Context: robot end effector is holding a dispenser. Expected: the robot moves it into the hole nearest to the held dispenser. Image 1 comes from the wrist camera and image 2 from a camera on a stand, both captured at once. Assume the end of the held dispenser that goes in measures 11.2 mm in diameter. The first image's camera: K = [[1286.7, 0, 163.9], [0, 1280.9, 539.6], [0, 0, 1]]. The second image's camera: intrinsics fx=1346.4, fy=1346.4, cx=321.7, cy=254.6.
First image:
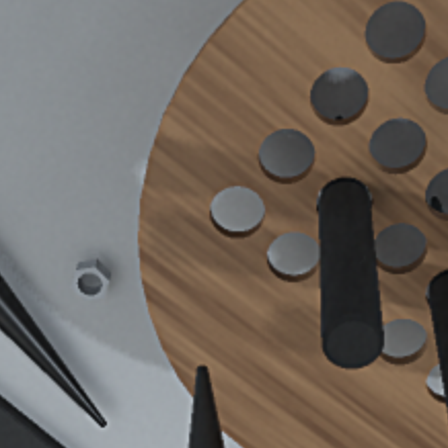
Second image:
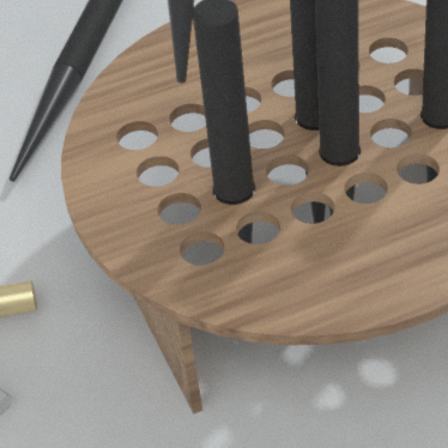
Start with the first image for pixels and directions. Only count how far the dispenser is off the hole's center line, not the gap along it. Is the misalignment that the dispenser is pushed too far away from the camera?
Yes

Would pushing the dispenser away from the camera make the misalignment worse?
Yes

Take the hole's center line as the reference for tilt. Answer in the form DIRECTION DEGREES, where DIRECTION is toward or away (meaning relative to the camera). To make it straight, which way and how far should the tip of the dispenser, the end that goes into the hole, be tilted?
away 3

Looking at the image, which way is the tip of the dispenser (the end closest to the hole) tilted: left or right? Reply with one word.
left

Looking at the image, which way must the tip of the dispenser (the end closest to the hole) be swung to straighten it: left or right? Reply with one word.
right

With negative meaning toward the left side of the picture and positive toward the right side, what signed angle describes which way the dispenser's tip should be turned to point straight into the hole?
+6°

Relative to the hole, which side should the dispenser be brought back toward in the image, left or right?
Right

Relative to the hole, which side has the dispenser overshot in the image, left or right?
Left

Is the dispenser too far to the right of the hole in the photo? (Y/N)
N
